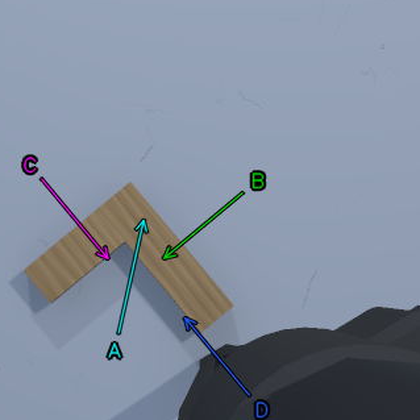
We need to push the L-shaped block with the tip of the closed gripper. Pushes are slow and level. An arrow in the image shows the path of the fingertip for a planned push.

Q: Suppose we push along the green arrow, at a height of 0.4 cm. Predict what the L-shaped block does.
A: It slides, and turns clockwise by about 10° (seen from above).
